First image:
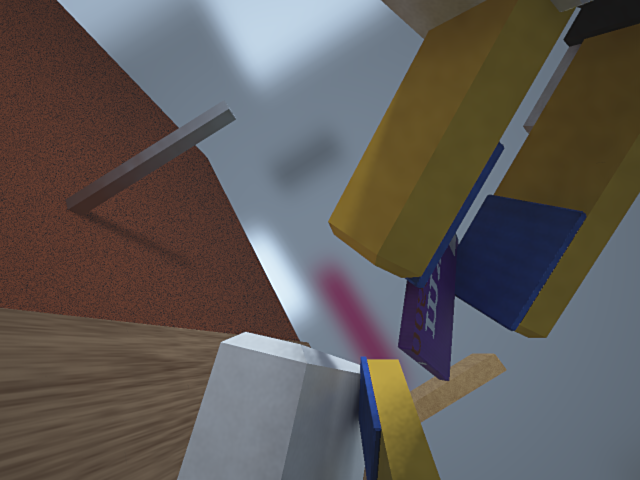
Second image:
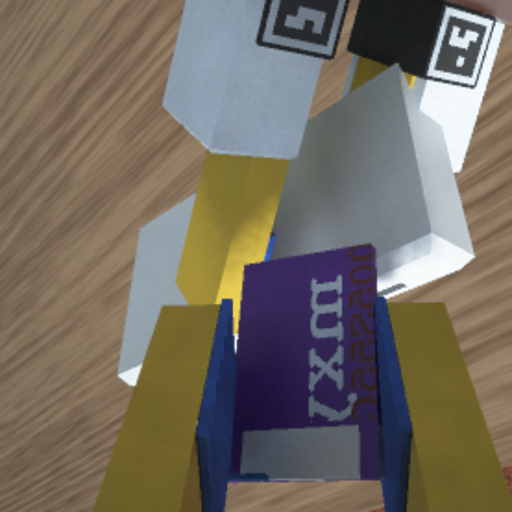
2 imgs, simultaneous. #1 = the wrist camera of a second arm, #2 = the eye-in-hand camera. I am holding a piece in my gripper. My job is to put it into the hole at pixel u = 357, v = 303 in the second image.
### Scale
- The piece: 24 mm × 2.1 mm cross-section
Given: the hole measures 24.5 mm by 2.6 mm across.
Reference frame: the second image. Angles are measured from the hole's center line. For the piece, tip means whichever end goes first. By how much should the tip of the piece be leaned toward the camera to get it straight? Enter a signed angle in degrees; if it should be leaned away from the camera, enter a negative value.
-4°

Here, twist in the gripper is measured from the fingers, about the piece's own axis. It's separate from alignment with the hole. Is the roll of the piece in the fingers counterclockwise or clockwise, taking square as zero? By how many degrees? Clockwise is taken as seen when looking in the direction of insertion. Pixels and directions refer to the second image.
27° counterclockwise

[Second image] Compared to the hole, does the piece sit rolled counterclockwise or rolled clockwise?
Clockwise
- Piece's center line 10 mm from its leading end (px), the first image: [432, 310]
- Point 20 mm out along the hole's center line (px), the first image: [324, 264]
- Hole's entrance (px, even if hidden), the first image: [305, 349]
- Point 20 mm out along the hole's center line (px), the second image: [368, 412]
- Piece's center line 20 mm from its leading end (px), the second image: [303, 385]

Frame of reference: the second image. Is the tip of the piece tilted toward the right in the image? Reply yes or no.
yes

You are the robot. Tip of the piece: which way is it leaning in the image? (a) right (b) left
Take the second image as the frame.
a

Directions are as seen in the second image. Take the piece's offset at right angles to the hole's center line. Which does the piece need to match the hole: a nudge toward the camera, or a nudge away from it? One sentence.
It needs a nudge away from the camera.

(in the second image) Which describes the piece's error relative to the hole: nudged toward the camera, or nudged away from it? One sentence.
It's nudged toward the camera.
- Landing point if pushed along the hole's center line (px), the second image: [307, 248]
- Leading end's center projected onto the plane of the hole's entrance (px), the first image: [426, 375]
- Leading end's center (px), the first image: [427, 367]
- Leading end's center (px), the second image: [307, 256]
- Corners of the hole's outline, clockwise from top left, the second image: [309, 320], [400, 282], [408, 285], [317, 323]
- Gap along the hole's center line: 1.4 mm

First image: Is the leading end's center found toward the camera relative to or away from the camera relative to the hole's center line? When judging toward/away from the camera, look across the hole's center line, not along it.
Toward

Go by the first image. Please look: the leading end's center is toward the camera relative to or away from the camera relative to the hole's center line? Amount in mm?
14.2 mm toward
